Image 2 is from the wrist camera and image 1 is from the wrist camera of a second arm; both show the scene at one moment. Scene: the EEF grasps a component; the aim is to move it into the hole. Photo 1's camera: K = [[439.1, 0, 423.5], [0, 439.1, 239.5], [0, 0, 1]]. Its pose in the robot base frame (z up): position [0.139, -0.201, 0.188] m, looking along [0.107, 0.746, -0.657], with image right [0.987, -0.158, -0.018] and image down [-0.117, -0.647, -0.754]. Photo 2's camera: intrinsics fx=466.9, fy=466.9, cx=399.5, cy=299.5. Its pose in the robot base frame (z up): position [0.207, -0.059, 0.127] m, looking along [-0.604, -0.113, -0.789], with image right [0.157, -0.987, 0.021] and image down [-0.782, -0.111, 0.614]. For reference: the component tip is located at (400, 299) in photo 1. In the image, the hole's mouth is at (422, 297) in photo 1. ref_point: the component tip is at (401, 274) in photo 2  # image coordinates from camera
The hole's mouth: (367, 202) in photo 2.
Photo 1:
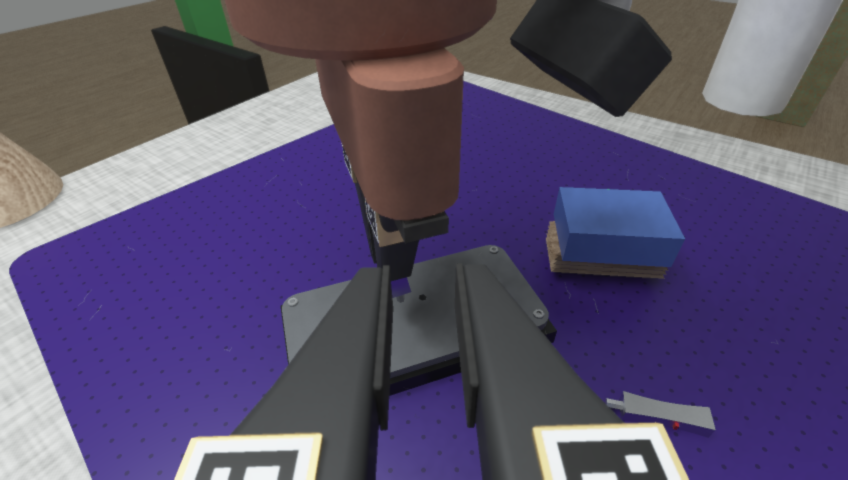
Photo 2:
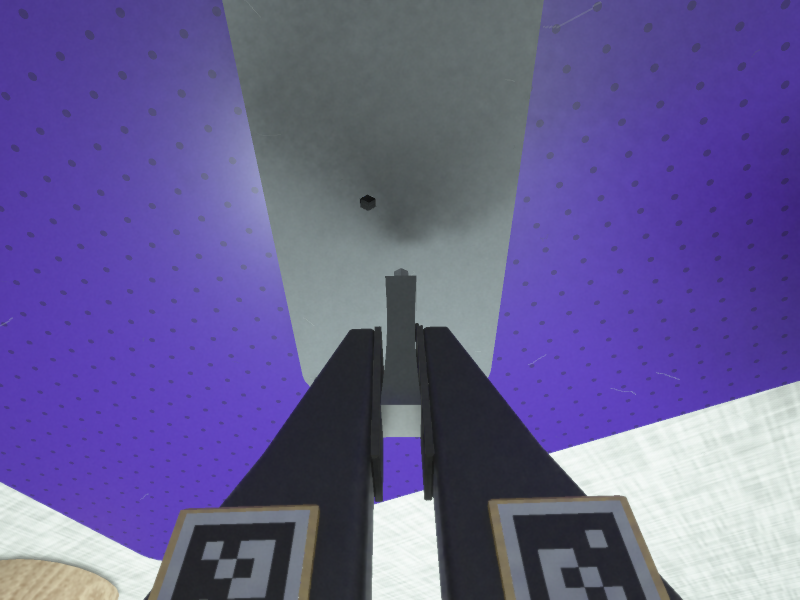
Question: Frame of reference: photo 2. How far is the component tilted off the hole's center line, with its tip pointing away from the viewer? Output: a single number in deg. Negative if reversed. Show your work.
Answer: If it were straight, the component would be seen about 35° from end-on
It's seen about 39° from end-on
Its tail end leans 39 - 35 = 4° away from the viewer, so its tip points toward the viewer
So: -4

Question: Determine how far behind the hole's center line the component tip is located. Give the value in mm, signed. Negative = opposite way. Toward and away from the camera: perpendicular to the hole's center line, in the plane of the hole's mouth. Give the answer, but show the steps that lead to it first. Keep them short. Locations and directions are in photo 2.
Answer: Photo 2: tip at (401, 274), hole at (367, 202)
Photo 1: tip at (400, 299), hole at (422, 297)
Let g be the gap along the axis, d the offset away from photo 2's camera, and s the offset to the right in photo 2
s ≈ 7.8 mm
In photo 2 it looks 15.2 mm out along the axis: 0.44 g + 0.89 d - 0.07 s = 15.2
In photo 1 it looks -0.8 mm out along the axis: 0.66 g - 0.19 d - 0.72 s = -0.8
Solving: g = 10.8 mm, d = 12.3 mm
So: +12.3

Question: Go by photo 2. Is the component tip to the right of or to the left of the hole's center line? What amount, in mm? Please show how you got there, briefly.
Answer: Tip at (401, 274), hole at (367, 202)
Gap along the axis ≈ 10.9 mm
Pushed straight in, it lands at (400, 248)
Its miss has a component of 32.8 px to the right
Scale that way ≈ 4.2 px/mm
Offset = 32.8 / 4.2 = 7.8 mm
So: 7.8 mm right

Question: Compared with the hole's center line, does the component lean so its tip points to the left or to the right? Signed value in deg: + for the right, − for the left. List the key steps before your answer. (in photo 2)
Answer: Tip at (401, 274)
30 mm back along its center line: (401, 378)
If it were straight, that would be at (405, 370)
The difference has a component of 3.5 px to the left
At about 5.58 px/mm, that's 3.5 / 5.58 = 0.6 mm
Its tail end leans asin(0.6 / 30) = 1° that way, so its tip points to the right
So: +1
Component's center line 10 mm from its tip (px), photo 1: (397, 284)
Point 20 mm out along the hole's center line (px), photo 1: (421, 267)
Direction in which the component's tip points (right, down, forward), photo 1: [0.10, 0.75, 0.66]
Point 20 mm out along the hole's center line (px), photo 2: (364, 248)
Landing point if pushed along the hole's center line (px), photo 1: (402, 315)
